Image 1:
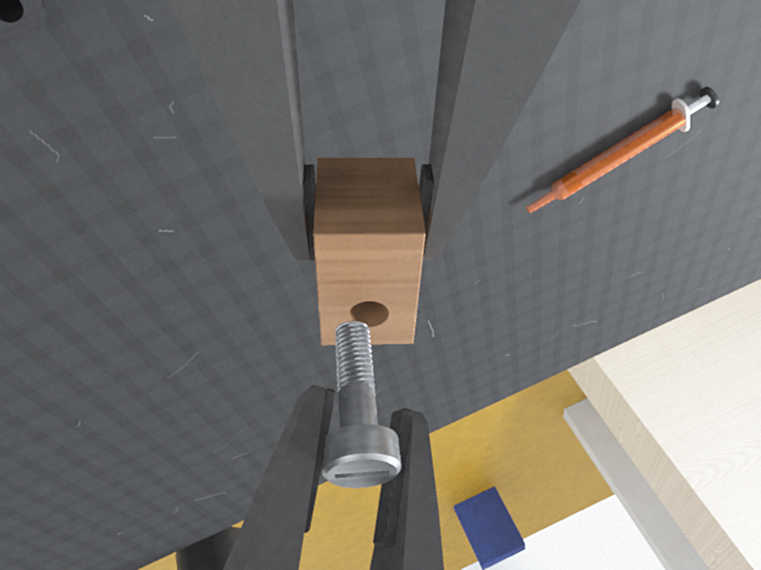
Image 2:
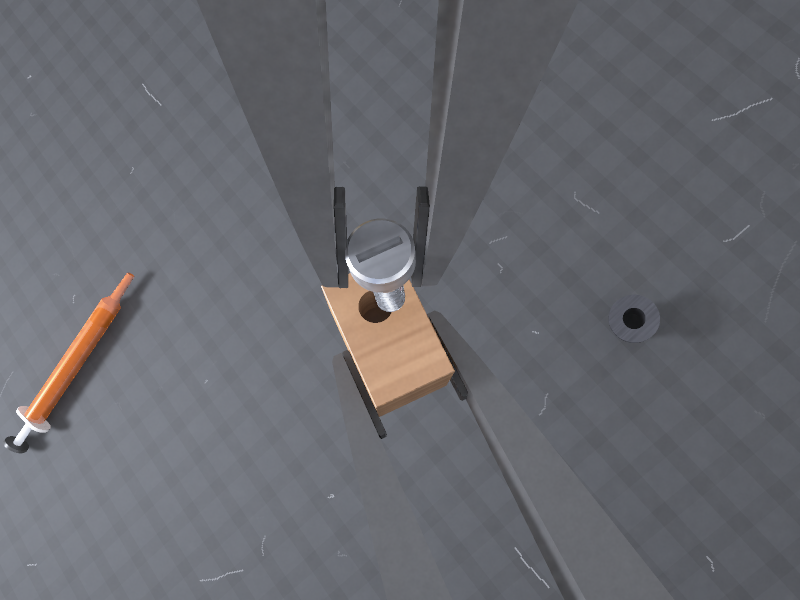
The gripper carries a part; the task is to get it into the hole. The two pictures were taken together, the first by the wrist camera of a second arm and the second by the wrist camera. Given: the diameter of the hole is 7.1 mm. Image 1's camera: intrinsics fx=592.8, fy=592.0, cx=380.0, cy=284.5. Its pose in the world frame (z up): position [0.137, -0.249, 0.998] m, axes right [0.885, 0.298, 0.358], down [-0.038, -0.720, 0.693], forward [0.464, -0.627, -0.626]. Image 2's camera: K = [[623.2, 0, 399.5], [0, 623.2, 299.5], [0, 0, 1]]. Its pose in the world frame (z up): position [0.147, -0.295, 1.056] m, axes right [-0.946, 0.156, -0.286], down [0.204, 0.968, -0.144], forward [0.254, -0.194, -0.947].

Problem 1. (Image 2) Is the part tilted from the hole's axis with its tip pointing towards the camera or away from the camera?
towards

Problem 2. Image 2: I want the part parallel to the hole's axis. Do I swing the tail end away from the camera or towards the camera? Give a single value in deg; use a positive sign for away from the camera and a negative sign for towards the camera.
-2
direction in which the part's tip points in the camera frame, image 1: [-0.09, -0.76, 0.64]
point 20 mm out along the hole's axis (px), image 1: (373, 412)
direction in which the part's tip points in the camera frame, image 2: [0.06, 0.31, 0.95]
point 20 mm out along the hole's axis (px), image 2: (372, 276)
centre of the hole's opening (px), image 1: (369, 314)
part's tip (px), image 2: (390, 298)

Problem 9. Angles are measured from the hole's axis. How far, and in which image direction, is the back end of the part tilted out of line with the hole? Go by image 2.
4° to the left

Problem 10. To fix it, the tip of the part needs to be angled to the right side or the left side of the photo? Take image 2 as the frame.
It needs to be angled to the left side.
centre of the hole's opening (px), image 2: (375, 306)
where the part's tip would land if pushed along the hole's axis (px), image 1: (351, 311)
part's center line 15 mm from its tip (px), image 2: (384, 272)
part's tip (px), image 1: (352, 330)
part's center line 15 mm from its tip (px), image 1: (357, 408)
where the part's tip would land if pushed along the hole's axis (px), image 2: (390, 304)

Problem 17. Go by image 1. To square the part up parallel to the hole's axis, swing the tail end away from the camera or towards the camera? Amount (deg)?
4° towards
